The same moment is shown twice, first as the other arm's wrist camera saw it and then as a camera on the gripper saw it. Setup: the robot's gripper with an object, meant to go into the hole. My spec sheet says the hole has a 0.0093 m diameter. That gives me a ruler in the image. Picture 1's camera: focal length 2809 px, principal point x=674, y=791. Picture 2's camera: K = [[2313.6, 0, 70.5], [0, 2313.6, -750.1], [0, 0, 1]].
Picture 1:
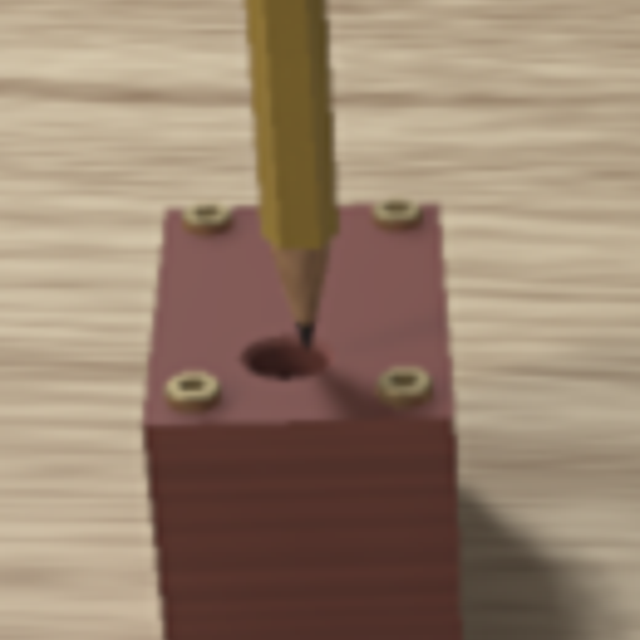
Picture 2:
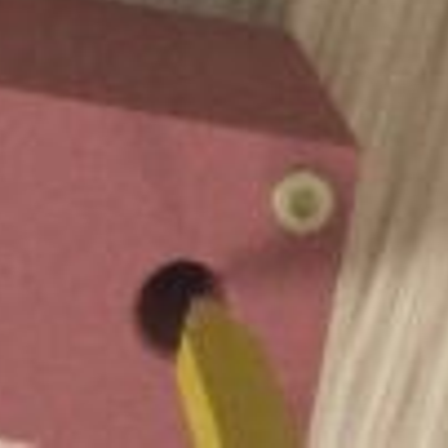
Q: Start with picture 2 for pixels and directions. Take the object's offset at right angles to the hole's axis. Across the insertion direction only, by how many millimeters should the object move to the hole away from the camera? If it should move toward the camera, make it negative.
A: +1.7 mm
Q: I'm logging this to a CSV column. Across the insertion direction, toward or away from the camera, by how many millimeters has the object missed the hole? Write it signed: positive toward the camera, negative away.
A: 1.7
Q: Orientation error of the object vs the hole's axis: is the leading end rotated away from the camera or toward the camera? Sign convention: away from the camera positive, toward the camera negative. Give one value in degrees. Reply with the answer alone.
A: 0
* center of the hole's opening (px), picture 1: x=287, y=357
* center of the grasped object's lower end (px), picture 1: x=307, y=346
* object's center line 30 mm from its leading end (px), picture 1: x=292, y=98
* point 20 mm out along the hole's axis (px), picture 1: x=277, y=196
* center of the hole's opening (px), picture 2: x=184, y=309
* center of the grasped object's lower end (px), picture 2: x=197, y=294
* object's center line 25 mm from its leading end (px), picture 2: x=237, y=411
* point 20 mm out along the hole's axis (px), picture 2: x=213, y=401
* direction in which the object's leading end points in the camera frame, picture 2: [-0.09, 0.03, 1.00]
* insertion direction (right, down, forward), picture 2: [-0.09, 0.03, 1.00]
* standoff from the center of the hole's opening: 1.7 mm
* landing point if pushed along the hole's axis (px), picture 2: x=195, y=287
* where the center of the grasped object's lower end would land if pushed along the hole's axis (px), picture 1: x=308, y=359
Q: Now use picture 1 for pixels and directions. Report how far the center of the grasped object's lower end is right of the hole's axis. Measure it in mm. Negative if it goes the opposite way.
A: 2.3
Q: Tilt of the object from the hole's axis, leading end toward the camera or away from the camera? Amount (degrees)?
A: 0 degrees
